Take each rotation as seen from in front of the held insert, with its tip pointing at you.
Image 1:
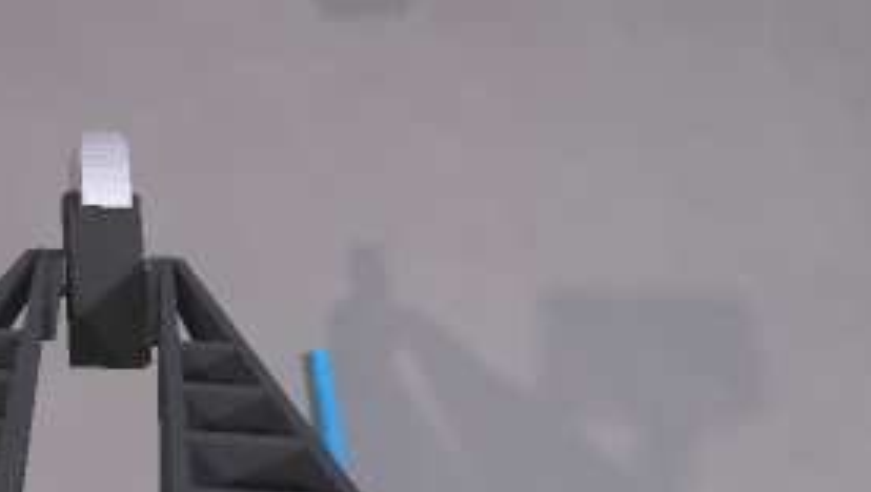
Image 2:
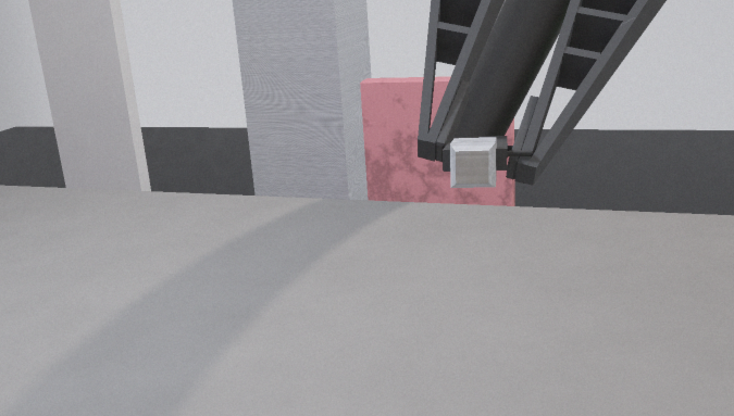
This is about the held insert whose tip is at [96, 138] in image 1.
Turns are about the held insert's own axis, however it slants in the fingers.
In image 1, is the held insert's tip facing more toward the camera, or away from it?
away
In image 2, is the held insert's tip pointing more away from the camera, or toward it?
toward
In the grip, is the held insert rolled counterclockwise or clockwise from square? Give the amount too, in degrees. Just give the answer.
14° counterclockwise
